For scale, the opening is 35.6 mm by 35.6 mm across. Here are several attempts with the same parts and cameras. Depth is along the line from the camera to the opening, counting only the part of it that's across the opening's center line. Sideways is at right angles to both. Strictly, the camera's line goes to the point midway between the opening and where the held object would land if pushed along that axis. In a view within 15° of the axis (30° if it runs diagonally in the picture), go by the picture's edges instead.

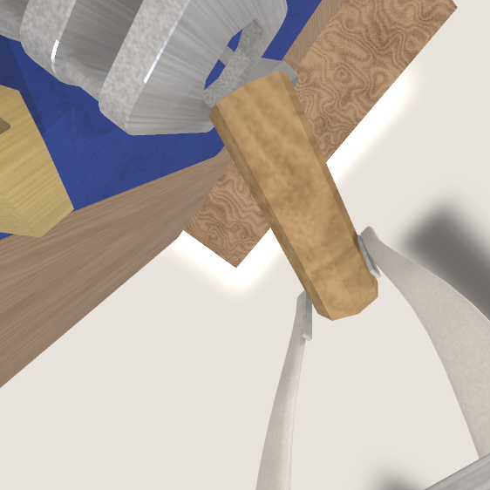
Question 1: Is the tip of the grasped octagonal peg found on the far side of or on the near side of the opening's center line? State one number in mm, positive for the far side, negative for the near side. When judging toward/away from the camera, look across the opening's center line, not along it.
5.5
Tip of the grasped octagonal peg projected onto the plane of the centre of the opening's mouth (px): (230, 78)

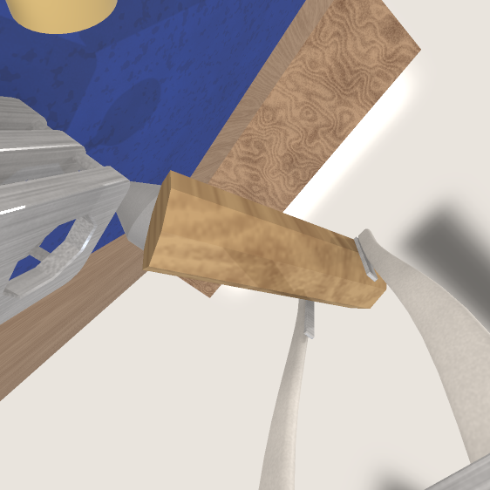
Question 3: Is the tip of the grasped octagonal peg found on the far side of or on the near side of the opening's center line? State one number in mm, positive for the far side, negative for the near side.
-18.9
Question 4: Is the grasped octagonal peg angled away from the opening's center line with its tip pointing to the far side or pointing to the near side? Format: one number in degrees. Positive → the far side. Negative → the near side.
-15
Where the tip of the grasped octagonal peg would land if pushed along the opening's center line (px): (100, 181)

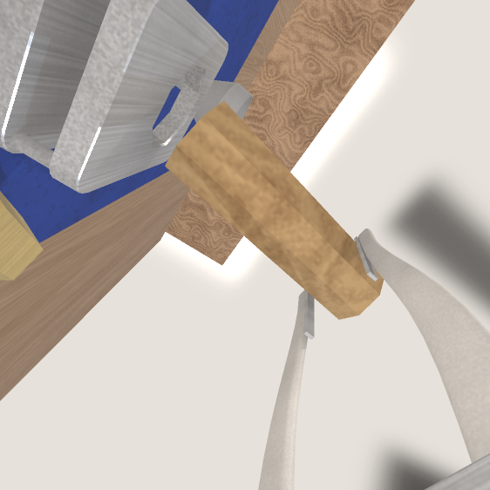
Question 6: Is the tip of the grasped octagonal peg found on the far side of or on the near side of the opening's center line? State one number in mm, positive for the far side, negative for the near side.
-5.1
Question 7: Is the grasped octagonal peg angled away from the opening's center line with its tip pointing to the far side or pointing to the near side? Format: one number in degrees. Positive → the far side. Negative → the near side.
-2
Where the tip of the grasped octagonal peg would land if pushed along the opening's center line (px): (170, 116)

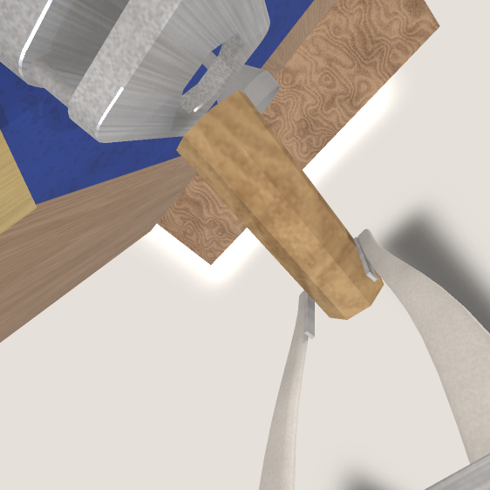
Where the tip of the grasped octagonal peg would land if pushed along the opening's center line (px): (193, 103)

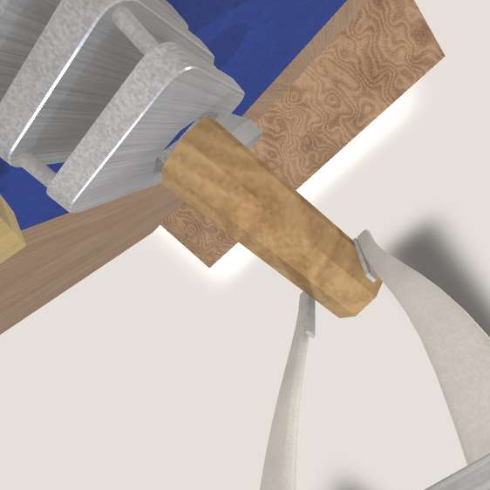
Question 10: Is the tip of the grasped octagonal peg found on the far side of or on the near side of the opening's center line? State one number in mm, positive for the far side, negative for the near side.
-1.6
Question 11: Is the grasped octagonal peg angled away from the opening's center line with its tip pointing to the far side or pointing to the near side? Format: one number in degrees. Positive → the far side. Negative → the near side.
2
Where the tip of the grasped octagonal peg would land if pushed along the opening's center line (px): (182, 145)

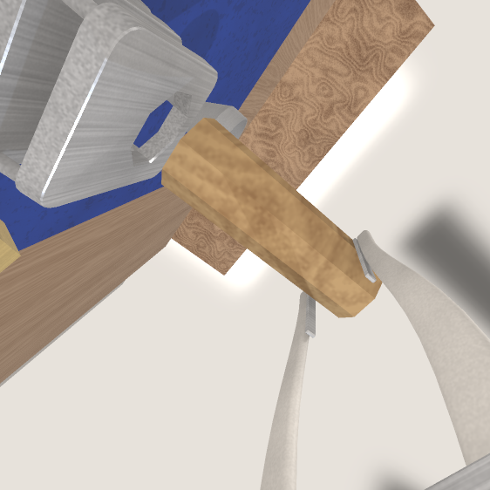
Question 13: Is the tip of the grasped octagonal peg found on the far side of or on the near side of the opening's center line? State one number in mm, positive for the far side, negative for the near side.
0.0
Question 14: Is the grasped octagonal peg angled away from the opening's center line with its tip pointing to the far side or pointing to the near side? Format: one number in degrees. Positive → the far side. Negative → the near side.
0
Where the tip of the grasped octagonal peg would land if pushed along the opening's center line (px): (162, 130)

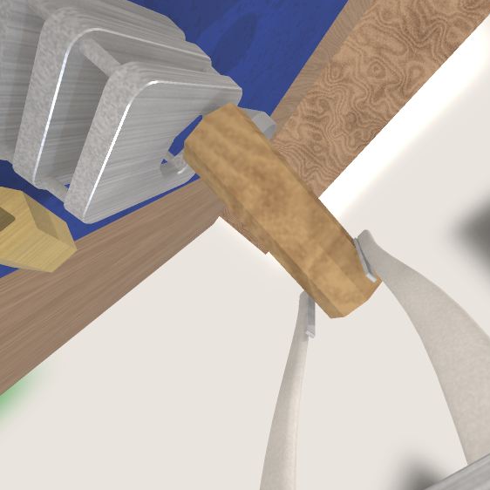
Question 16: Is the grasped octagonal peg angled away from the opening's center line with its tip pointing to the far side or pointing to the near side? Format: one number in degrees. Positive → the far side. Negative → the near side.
4
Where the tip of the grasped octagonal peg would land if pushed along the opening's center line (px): (206, 127)

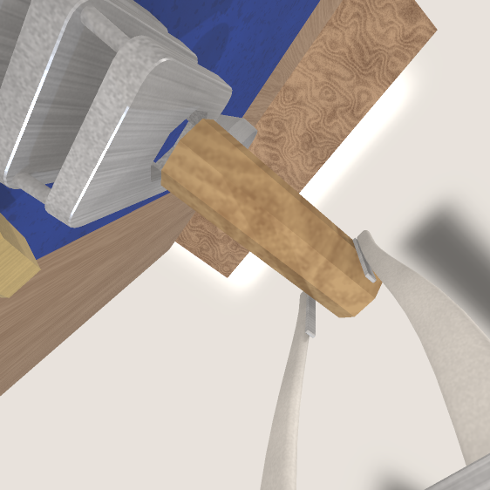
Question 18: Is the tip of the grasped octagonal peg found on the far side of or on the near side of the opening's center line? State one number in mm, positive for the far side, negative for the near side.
-0.1
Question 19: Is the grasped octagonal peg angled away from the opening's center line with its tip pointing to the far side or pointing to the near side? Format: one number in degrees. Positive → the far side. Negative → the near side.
0
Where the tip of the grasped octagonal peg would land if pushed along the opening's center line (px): (180, 146)
